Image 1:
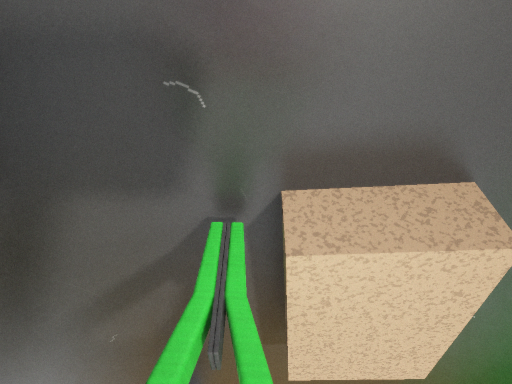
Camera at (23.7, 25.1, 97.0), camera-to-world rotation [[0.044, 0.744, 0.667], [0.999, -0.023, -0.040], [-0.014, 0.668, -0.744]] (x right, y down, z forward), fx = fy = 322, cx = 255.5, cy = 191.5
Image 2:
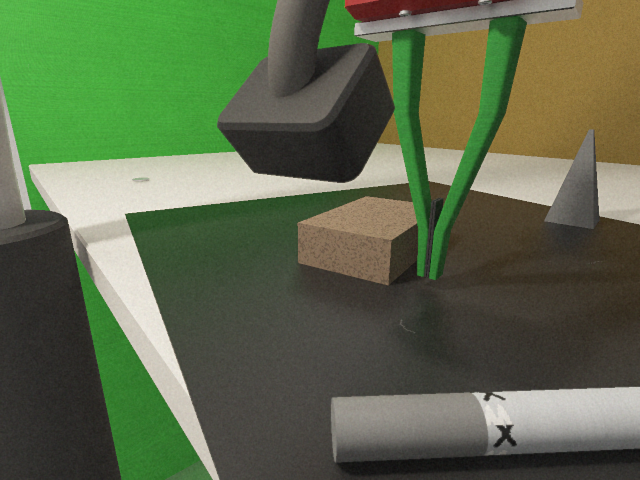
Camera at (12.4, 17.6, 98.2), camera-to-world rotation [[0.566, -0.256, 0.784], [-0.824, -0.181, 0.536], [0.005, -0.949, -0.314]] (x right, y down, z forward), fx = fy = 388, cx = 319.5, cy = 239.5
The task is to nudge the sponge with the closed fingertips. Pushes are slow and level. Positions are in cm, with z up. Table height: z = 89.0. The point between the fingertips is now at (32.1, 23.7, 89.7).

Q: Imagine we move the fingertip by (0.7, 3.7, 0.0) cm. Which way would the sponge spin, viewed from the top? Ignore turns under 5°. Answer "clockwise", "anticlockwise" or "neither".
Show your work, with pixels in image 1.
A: The push goes from (227, 232) to (334, 243).
In image 1, it goes mostly right.
The center of mass is at (364, 299). Projected to the push's height, it's at (360, 285).
The push's line passes above the center of mass.
Pushing right, above the center of mass, turns it clockwise.
Answer: clockwise
